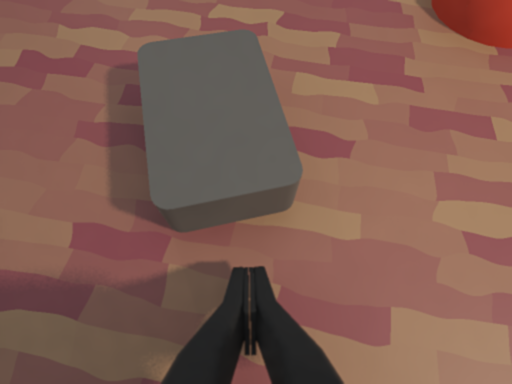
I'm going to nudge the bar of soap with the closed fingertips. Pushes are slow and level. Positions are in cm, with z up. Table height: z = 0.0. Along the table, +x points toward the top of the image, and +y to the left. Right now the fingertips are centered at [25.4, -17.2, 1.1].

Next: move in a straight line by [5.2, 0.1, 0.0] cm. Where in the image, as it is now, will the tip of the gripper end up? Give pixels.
[248, 159]

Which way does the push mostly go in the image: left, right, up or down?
up

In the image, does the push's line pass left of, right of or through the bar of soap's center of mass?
Right of it

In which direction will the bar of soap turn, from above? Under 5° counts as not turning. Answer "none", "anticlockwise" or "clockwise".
anticlockwise
